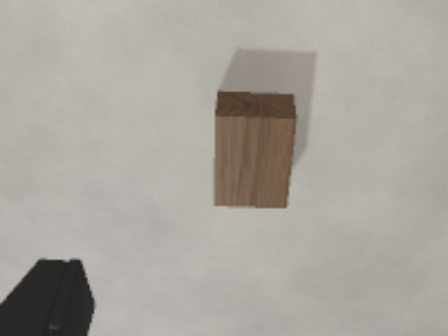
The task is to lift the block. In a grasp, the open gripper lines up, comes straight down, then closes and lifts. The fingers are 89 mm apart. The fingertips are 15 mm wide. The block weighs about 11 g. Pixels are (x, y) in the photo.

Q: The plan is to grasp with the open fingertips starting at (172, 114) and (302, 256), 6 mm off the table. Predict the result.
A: It slips out as the fingers close.
